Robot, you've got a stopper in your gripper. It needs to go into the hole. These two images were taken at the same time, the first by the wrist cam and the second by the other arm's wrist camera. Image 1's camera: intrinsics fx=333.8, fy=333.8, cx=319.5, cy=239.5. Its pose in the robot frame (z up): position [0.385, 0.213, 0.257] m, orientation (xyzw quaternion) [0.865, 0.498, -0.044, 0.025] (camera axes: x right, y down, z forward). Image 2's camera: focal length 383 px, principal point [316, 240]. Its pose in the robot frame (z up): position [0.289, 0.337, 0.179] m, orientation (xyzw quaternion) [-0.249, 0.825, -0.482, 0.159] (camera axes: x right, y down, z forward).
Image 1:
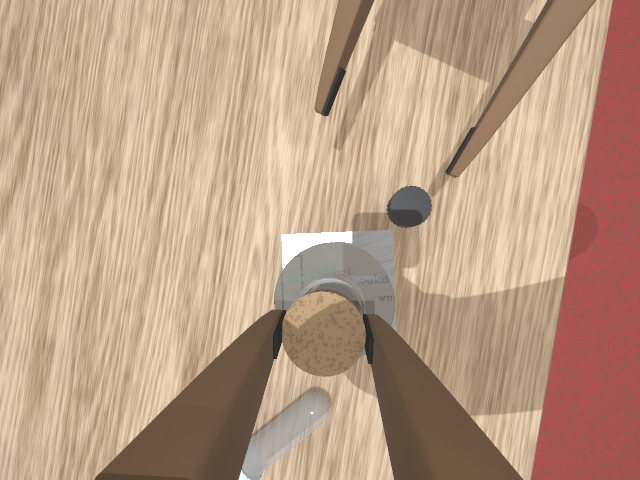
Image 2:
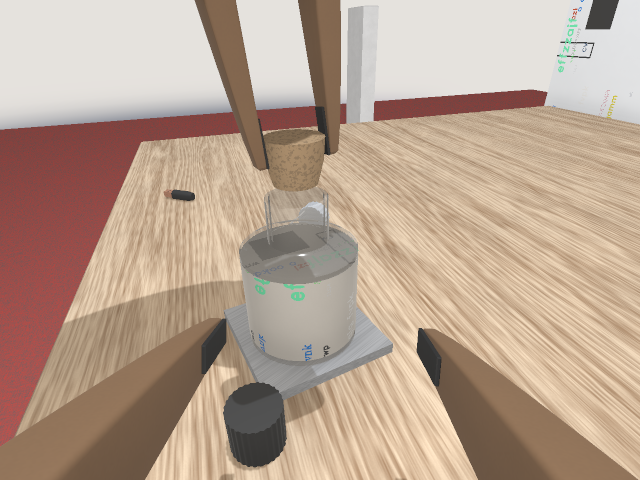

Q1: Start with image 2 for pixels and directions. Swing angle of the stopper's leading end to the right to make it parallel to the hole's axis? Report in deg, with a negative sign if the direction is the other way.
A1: 0
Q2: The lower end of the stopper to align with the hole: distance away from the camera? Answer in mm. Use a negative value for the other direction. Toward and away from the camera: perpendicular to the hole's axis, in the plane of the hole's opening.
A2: 0.0
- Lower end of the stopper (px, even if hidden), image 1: [328, 318]
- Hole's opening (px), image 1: [329, 315]
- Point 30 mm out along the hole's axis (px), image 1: [323, 332]
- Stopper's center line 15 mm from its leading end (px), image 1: [325, 327]
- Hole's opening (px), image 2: [296, 196]
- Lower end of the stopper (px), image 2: [295, 182]
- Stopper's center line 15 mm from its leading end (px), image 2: [294, 155]
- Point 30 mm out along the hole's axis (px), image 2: [293, 141]
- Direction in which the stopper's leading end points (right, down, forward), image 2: [0.02, 0.87, 0.48]
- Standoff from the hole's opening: 7.7 mm
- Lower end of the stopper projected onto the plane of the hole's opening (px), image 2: [296, 196]
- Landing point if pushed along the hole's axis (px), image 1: [329, 315]
